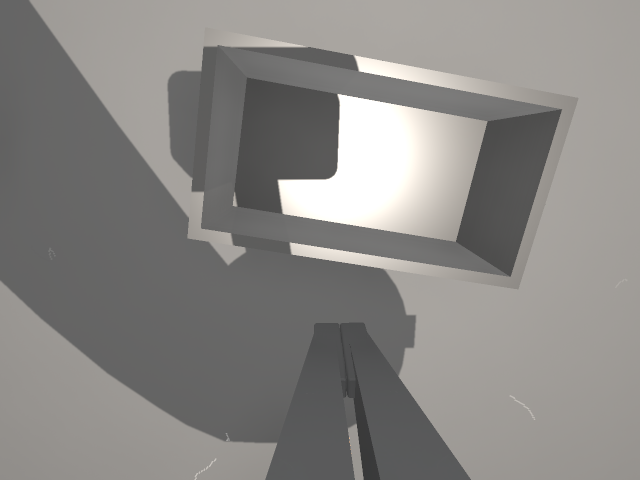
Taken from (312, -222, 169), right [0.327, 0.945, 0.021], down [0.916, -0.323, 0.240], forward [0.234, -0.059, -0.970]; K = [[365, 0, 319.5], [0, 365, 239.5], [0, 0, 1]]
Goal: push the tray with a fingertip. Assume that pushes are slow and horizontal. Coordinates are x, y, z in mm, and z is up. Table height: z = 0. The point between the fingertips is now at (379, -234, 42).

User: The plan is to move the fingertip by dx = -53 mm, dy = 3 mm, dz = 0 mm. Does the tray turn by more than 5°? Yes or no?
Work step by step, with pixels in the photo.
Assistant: The push goes from (339, 330) to (299, 196).
In the photo, it goes mostly up.
The center of mass is at (363, 166). Projected to the push's height, it's at (371, 168).
The push's line passes left of the center of mass.
Pushing up, left of the center of mass, turns it clockwise.
Answer: Yes
